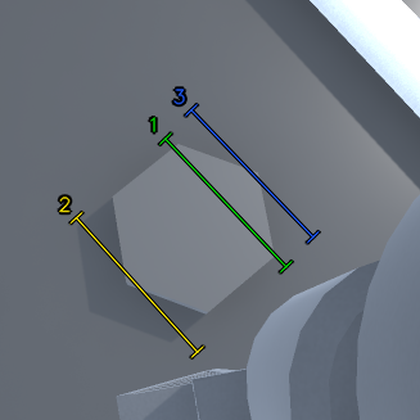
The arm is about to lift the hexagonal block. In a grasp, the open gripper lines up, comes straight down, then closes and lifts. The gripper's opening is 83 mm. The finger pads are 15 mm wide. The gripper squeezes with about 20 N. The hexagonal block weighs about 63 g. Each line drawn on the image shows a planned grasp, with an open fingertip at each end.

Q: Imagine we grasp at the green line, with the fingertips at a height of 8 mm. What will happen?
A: It's held firmly, and lifts cleanly.
